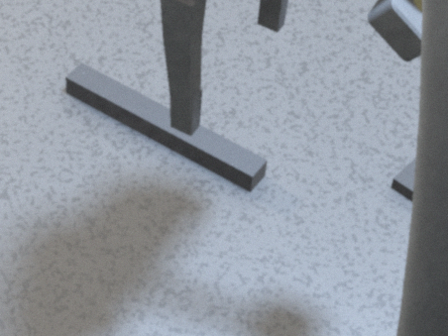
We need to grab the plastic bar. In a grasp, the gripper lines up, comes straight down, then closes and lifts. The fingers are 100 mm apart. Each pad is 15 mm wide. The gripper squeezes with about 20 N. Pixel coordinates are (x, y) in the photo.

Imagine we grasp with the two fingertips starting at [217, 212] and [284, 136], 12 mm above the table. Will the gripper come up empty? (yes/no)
no
